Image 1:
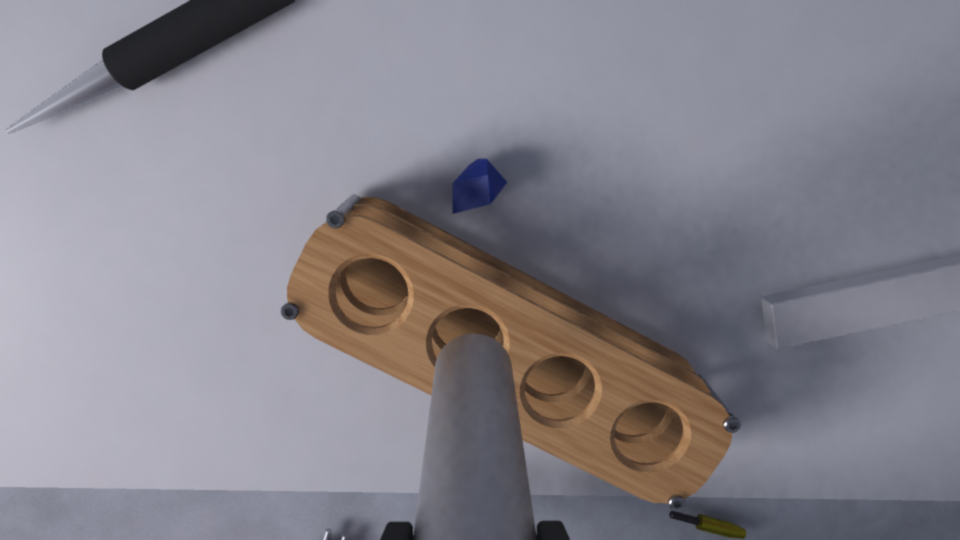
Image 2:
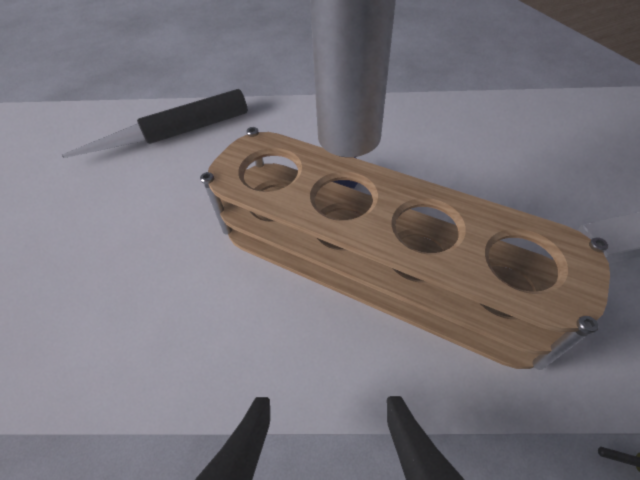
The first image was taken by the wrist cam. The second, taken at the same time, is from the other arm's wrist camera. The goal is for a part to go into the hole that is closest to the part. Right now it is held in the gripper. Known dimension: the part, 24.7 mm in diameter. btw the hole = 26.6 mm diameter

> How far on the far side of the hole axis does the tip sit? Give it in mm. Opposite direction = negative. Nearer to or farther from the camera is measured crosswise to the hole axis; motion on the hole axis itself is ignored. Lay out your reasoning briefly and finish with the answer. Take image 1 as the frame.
Image 1: tip at (473, 367), hole at (467, 344)
Image 2: tip at (349, 140), hole at (343, 194)
Let g be the gap along the axis, d the offset away from image 1's camera, and s the offset to the right in image 1
s ≈ 2.0 mm
In image 1 it looks 7.4 mm out along the axis: 0.37 g + 0.93 d - 0.01 s = 7.4
In image 2 it looks 21.5 mm out along the axis: 0.69 g - 0.72 d + 0.03 s = 21.5
Solving: g = 27.8 mm, d = -3.1 mm
Final answer: -3.1
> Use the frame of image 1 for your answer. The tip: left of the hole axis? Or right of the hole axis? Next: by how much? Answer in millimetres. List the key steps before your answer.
Tip at (473, 367), hole at (467, 344)
Gap along the axis ≈ 27.8 mm
Pushed straight in, it lands at (473, 336)
Its miss has a component of 5.6 px right
Scale that way ≈ 2.74 px/mm
Offset = 5.6 / 2.74 = 2.0 mm
Final answer: right, 2.0 mm
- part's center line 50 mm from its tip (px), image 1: (474, 448)
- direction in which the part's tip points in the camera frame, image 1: [0.00, -0.25, 0.97]
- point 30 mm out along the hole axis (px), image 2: (344, 140)
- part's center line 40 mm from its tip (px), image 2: (351, 35)
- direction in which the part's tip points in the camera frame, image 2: [0.03, 0.59, 0.81]
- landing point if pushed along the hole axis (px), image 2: (348, 189)
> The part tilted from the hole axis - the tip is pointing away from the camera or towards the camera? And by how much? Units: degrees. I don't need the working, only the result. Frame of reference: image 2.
0 degrees
